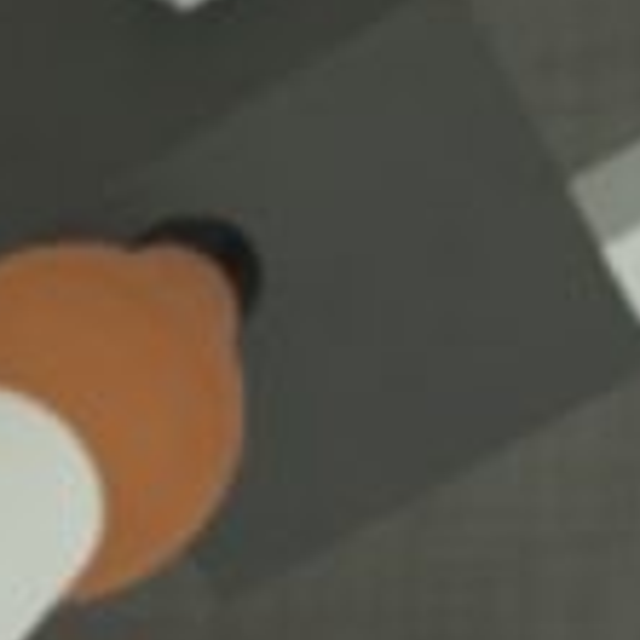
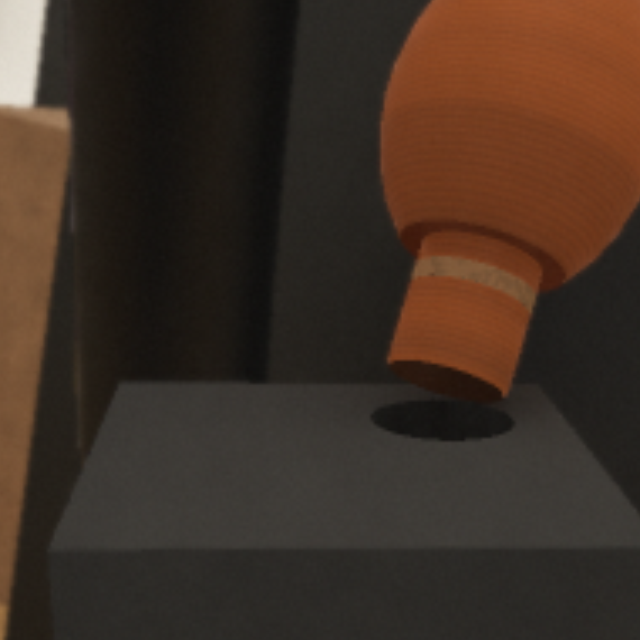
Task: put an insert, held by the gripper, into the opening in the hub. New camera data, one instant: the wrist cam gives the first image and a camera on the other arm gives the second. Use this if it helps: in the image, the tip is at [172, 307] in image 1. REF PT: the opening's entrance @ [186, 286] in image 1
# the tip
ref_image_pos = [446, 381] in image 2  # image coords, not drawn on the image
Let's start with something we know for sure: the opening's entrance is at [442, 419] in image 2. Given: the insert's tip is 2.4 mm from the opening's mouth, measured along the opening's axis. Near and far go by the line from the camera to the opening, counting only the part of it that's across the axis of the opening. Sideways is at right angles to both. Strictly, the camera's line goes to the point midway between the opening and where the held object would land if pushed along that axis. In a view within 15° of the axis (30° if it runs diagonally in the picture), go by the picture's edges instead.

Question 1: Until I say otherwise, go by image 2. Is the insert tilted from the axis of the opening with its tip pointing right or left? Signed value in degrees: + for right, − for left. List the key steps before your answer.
Tip at [446, 381]
20 mm back along its center line: [518, 132]
If it were straight, that would be at [460, 94]
The difference has a component of 63.6 px right
At about 14.07 px/mm, that's 63.6 / 14.07 = 4.5 mm
Its rear end leans asin(4.5 / 20) = 13° that way, so its tip points left
Final answer: -13
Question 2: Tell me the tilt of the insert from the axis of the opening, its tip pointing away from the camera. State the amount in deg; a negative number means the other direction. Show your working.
If it were straight, the insert would be seen about 75° from end-on
It's seen about 104° from end-on
Its rear end leans 104 - 75 = 29° away from the camera, so its tip points towards the camera
Final answer: -29
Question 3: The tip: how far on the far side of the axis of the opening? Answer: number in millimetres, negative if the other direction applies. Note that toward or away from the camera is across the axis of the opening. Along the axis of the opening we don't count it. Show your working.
Image 2: tip at [446, 381], opening at [442, 419]
Image 1: tip at [172, 307], opening at [186, 286]
Let g be the gap along the axis, d the offset away from image 2's camera, and s the offset to the right in image 2
s ≈ 0.1 mm
In image 2 it looks 2.8 mm out along the axis: 0.96 g + 0.28 d = 2.8
In image 1 it looks -1.5 mm across the axis (right is positive): -0.99 d + 0.14 s = -1.5
Solving: g = 2.5 mm, d = 1.5 mm
Final answer: 1.5
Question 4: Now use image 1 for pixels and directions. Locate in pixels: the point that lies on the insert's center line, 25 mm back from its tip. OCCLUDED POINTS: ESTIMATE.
[35, 447]
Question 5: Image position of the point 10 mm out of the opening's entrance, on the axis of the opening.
[222, 343]
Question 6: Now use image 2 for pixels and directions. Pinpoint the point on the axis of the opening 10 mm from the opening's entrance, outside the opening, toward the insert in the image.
[449, 281]
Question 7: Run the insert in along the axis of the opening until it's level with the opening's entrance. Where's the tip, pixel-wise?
[444, 413]
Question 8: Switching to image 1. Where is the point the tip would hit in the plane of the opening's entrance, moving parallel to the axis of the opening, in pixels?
[164, 294]
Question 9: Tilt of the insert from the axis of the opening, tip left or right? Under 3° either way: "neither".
Right
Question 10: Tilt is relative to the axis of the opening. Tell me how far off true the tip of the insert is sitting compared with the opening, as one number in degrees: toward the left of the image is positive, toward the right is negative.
-26°
